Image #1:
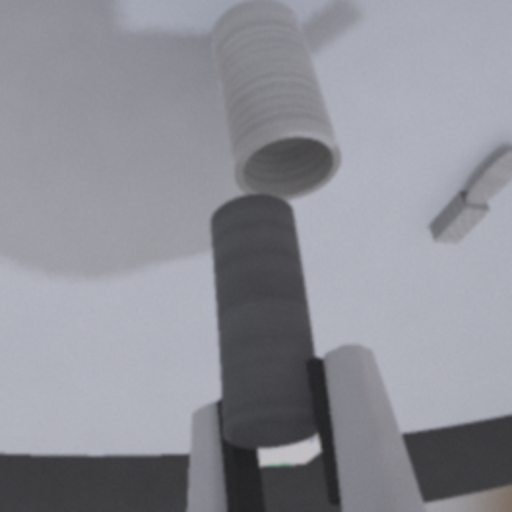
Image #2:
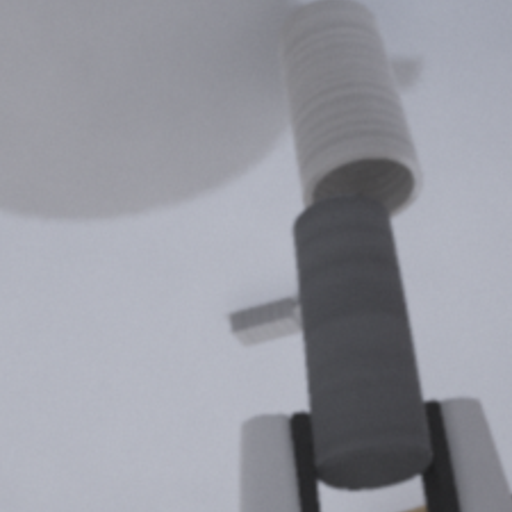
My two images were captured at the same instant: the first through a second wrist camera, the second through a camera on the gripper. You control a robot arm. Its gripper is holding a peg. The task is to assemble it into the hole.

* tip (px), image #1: (251, 215)
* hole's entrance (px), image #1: (288, 168)
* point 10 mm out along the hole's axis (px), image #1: (298, 212)
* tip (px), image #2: (340, 221)
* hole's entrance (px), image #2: (363, 192)
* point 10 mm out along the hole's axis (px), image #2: (374, 242)
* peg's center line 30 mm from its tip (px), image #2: (366, 404)
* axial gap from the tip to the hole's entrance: 0.009 m
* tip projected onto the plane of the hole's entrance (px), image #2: (331, 172)
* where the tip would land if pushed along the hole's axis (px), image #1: (244, 173)
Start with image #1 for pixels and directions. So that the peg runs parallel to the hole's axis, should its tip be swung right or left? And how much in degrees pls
left, 2 degrees
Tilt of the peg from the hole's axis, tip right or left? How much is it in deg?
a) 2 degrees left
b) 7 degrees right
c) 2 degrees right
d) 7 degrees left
c
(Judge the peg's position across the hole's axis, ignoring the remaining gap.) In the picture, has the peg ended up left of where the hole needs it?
Yes
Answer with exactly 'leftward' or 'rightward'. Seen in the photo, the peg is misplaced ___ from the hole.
leftward
